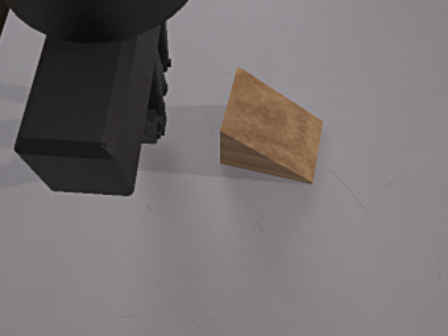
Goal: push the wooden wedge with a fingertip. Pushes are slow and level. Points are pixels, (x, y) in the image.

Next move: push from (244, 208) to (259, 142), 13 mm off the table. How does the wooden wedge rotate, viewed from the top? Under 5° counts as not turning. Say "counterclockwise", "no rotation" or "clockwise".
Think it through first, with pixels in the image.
In the image, it goes mostly up.
The center of mass is at (261, 129).
The push's line passes through the center of mass.
Pushing up, through the center of mass, slides it with almost no turn.
Answer: no rotation
